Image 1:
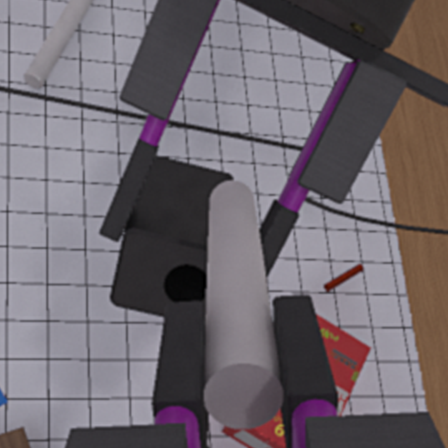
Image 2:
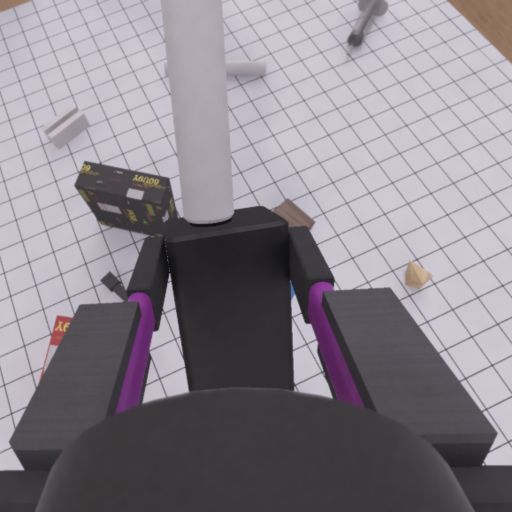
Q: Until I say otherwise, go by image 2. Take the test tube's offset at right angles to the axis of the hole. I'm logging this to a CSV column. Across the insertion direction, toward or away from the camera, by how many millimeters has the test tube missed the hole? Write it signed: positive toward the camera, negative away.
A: 38
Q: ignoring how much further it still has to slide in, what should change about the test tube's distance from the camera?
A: make it farther
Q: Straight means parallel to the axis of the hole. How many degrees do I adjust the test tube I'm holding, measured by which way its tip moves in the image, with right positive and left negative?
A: 2°
